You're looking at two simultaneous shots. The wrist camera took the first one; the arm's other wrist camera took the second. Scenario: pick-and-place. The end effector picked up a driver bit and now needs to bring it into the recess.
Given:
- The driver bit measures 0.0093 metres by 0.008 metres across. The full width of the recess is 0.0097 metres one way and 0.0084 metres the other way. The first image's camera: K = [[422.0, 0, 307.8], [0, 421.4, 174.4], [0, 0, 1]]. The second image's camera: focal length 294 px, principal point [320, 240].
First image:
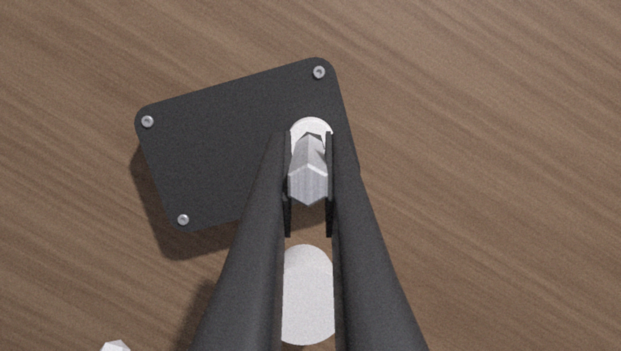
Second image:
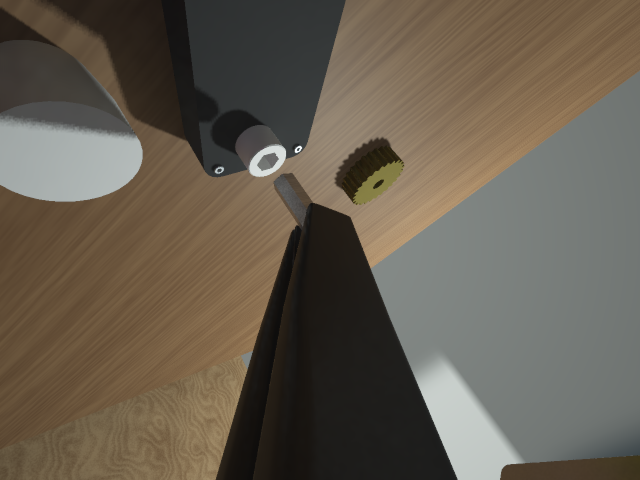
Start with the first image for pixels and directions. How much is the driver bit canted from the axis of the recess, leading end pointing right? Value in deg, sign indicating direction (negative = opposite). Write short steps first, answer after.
Leading end at [308, 149]
30 mm back along its center line: [308, 170]
If it were straight, that would be at [308, 169]
The difference has a component of 0.1 px left
At about 4.28 px/mm, that's 0.1 / 4.28 = 0.0 mm
Its back end leans asin(0.0 / 30) = 0° that way
Answer: 0
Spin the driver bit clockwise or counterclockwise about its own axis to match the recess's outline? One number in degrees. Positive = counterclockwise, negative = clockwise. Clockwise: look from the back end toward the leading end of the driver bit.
16
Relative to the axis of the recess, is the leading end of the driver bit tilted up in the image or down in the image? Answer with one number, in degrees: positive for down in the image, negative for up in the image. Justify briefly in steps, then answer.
Leading end at [308, 149]
30 mm back along its center line: [308, 170]
If it were straight, that would be at [308, 169]
The difference has a component of 1.0 px down in the image
At about 4.18 px/mm, that's 1.0 / 4.18 = 0.2 mm
Its back end leans asin(0.2 / 30) = 0° that way
Answer: 0
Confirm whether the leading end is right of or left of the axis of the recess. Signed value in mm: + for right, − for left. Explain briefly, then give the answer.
Leading end at [308, 149], recess at [310, 145]
Gap along the axis ≈ 10.4 mm
Pushed straight in, it lands at [309, 144]
Its miss has a component of 1.6 px left
Scale that way ≈ 3.06 px/mm
Offset = 1.6 / 3.06 = 0.5 mm
Answer: -0.5
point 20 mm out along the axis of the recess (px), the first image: [310, 156]
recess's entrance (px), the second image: [268, 161]
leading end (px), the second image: [282, 180]
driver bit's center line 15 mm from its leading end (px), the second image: [303, 210]
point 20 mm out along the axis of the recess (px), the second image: [294, 200]
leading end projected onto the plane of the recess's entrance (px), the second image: [269, 160]
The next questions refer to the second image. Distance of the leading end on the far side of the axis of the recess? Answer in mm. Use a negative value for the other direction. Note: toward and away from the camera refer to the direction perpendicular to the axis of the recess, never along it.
0.0
